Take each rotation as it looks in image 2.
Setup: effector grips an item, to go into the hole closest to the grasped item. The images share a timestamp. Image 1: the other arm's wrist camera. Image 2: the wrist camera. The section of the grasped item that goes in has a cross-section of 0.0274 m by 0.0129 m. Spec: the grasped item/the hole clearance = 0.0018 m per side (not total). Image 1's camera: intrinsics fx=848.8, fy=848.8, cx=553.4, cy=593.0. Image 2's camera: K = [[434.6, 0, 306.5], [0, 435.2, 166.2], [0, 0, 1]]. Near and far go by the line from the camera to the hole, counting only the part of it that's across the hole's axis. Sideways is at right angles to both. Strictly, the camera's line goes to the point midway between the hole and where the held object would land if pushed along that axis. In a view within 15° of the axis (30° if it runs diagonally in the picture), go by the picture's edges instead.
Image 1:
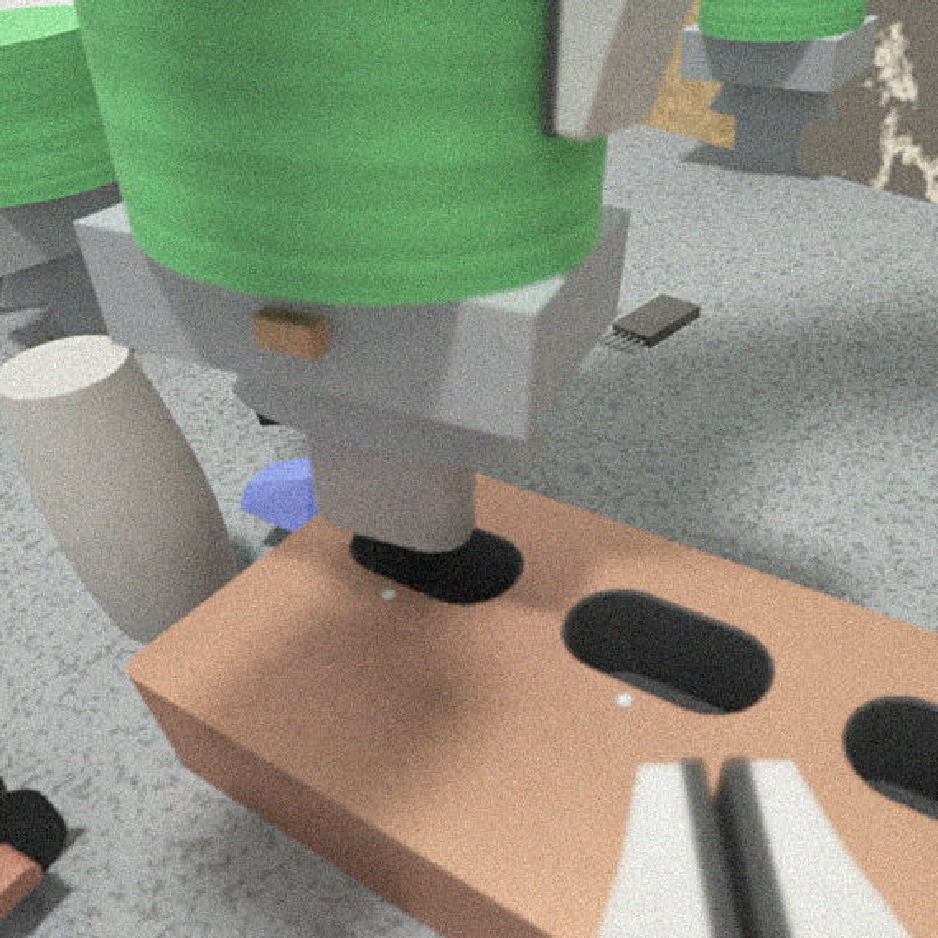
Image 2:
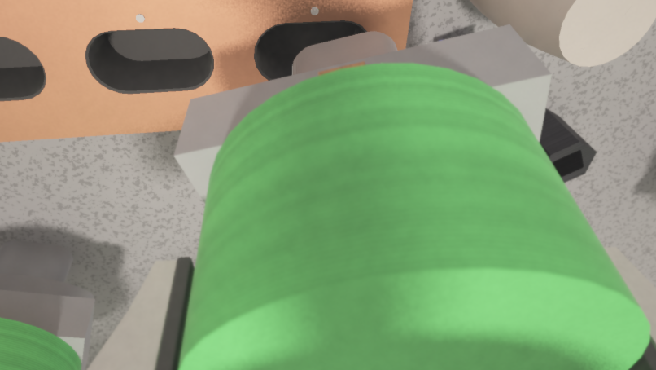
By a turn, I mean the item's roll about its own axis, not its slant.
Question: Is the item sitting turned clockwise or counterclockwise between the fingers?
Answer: counterclockwise

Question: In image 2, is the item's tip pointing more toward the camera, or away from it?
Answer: away

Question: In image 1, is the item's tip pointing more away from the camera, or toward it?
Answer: away
